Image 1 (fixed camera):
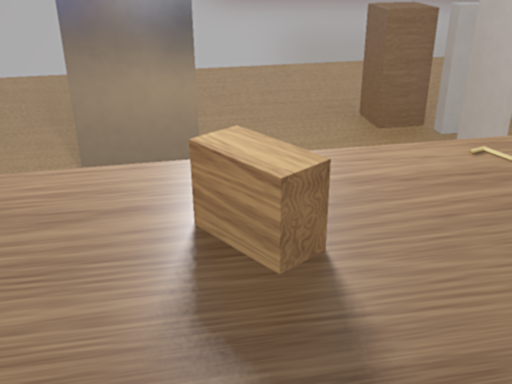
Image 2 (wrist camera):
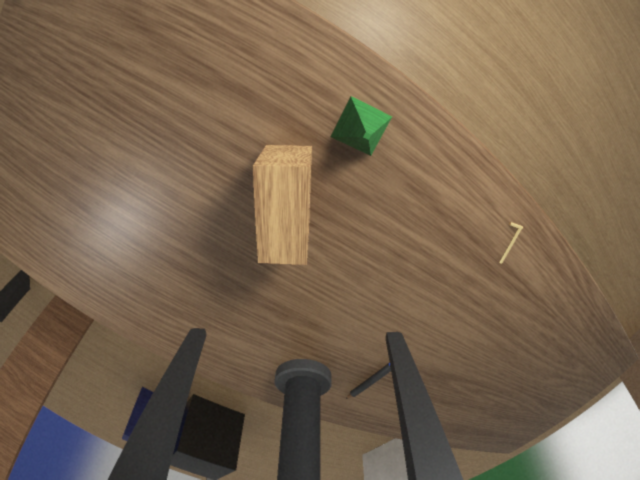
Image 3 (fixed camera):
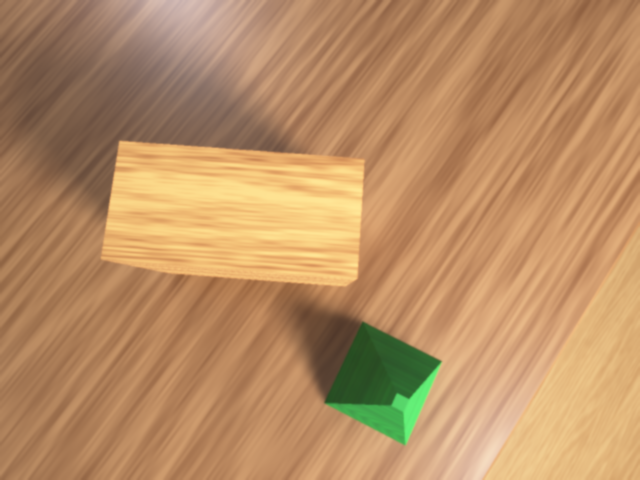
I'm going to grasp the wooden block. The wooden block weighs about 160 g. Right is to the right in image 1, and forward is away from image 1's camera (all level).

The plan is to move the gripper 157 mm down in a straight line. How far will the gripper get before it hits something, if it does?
About 149 mm
